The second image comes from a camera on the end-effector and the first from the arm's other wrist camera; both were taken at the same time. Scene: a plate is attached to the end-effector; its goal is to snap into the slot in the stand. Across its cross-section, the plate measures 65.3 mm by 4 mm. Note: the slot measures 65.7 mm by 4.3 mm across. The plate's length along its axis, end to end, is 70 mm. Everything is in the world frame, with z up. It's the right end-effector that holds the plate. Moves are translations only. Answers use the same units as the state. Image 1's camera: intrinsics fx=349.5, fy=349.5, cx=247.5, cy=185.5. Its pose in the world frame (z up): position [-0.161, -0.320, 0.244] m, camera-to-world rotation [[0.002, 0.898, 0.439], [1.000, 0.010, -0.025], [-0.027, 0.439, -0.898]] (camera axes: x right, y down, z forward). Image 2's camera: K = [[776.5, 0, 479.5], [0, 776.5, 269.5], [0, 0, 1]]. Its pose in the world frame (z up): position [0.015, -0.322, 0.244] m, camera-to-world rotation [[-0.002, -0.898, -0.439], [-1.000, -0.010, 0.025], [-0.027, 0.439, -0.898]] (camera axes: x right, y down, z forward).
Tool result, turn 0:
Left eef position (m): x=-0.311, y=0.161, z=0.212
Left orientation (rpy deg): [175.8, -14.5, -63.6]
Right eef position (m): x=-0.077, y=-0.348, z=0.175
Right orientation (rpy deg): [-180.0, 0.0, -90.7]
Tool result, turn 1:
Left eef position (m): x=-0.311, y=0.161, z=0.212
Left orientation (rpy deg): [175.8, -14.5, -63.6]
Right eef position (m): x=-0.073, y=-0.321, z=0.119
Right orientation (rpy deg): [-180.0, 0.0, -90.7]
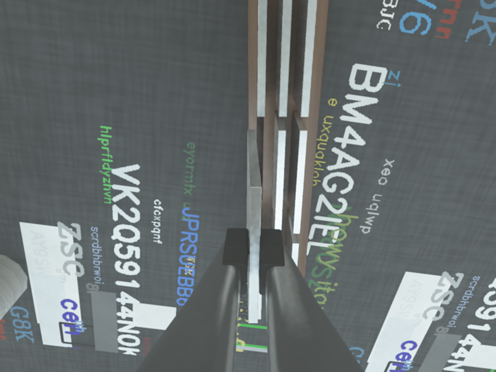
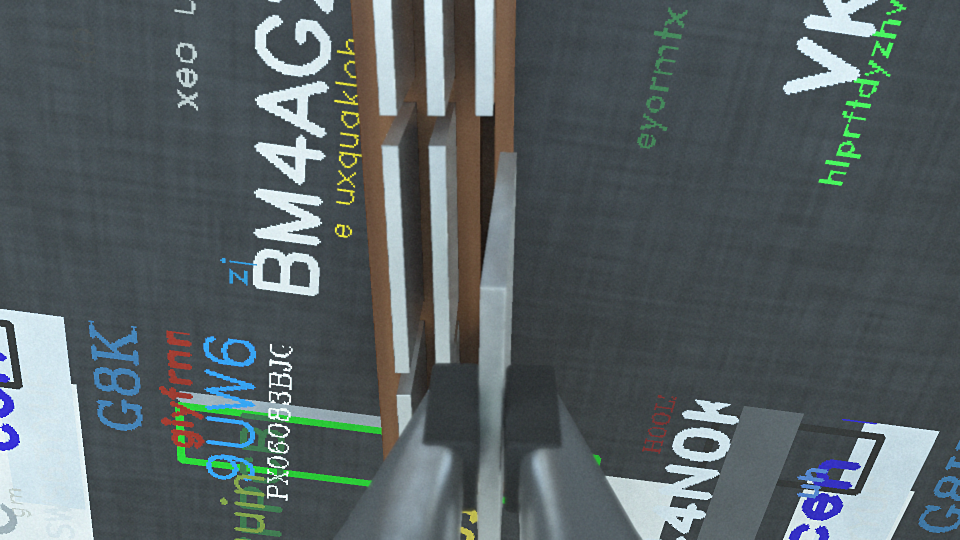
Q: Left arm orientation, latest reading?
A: [175.8, -14.5, -63.6]

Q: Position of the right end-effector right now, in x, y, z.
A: x=-0.073, y=-0.321, z=0.119

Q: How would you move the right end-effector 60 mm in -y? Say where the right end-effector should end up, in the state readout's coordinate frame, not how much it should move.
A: x=-0.073, y=-0.381, z=0.119

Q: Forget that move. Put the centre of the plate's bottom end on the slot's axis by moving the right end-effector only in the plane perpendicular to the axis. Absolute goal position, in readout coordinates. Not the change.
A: x=-0.072, y=-0.316, z=0.119
